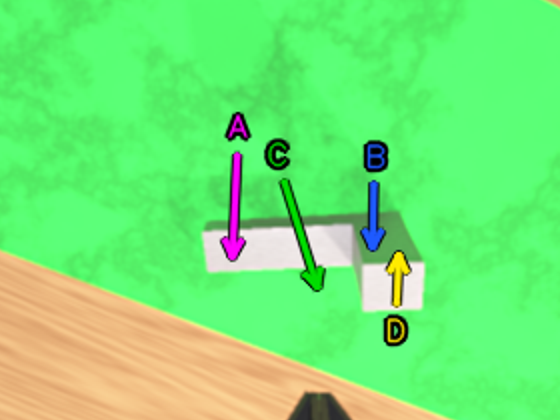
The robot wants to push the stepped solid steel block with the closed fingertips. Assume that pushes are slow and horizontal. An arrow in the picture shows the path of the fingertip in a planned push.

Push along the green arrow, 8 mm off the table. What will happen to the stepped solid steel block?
It slides, and turns counterclockwise by about 55° (seen from above).
